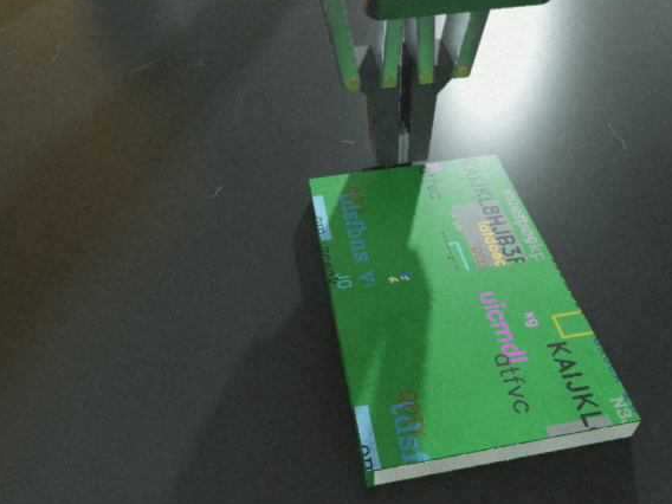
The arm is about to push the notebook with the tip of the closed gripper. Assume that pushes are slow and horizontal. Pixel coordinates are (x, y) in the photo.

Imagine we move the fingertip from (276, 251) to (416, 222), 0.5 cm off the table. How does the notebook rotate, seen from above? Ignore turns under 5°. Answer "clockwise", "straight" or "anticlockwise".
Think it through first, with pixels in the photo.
In the photo, it goes mostly right.
The center of mass is at (444, 287).
The push's line passes above the center of mass.
Pushing right, above the center of mass, turns it clockwise.
Answer: clockwise
